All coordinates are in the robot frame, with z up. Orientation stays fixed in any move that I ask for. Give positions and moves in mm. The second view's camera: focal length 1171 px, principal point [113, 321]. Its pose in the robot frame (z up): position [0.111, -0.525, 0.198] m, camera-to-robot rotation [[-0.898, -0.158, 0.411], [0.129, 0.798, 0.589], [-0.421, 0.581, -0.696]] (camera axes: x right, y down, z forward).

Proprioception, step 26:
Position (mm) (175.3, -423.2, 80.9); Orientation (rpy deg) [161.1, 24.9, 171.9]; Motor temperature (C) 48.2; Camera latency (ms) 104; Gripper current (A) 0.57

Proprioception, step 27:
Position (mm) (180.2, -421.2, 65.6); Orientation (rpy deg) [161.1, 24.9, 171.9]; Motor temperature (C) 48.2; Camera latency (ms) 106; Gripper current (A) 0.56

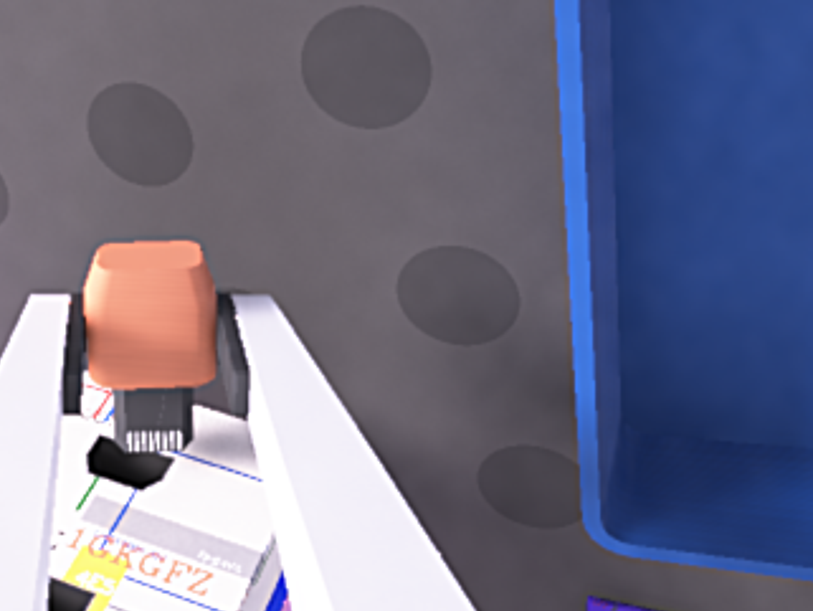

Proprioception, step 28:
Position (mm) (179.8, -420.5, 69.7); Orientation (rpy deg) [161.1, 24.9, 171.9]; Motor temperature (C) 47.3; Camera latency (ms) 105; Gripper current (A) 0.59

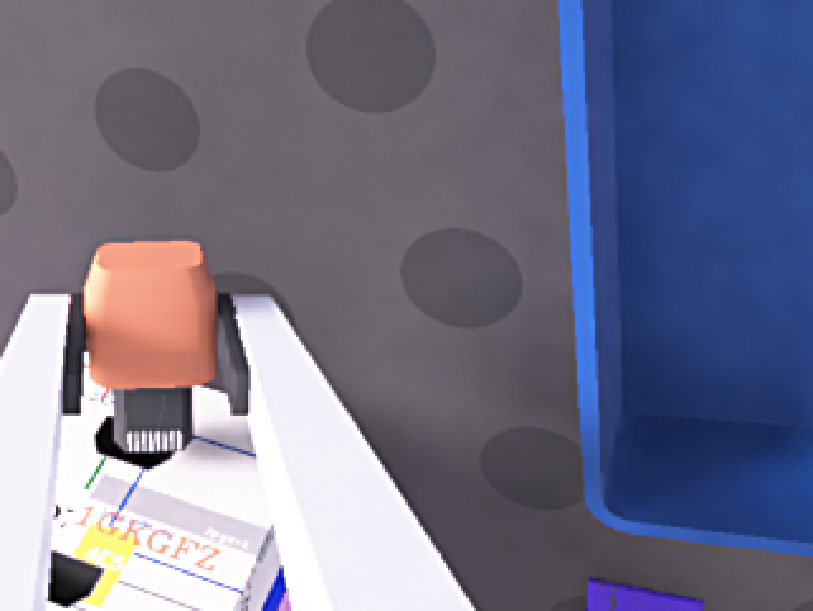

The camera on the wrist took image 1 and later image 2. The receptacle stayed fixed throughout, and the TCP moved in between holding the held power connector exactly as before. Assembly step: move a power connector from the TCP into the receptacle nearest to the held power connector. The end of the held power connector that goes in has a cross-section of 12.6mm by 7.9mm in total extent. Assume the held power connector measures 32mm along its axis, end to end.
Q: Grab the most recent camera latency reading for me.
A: 105 ms

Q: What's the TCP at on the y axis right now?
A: -420.5 mm

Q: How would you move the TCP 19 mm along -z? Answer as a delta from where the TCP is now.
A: (0.0, 0.0, -19.0)
